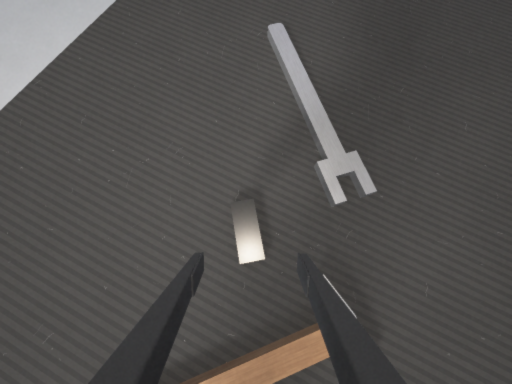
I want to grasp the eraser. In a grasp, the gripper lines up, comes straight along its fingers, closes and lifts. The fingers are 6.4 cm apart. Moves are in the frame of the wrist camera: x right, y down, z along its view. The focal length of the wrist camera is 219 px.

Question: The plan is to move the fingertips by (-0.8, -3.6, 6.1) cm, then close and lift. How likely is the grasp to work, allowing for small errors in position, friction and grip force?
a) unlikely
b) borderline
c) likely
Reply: a
